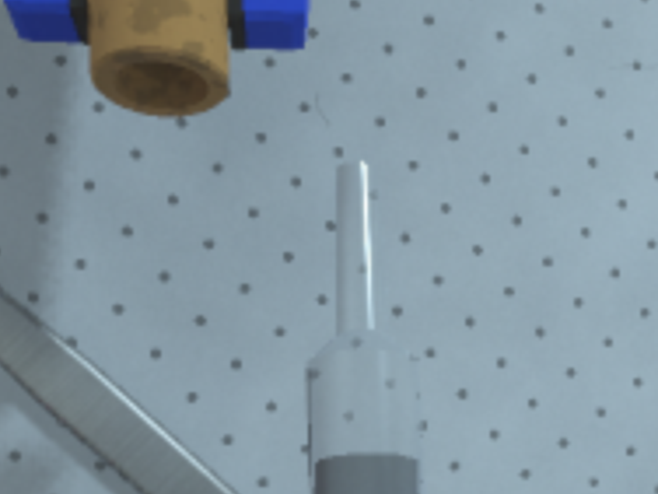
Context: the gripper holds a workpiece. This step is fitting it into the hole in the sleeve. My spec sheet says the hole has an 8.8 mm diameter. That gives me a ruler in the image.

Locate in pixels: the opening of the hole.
(161, 86)
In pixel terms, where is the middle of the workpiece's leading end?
(356, 171)
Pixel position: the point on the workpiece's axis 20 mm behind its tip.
(362, 352)
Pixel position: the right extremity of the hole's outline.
(208, 87)
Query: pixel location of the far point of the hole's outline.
(165, 109)
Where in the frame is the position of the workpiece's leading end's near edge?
(357, 162)
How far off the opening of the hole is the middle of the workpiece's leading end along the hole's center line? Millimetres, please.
5 mm
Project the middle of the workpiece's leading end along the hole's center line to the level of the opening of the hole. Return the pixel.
(354, 130)
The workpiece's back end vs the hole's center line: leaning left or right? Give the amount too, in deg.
1° left
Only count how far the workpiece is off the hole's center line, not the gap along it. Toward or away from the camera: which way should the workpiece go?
Toward the camera
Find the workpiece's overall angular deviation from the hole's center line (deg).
2
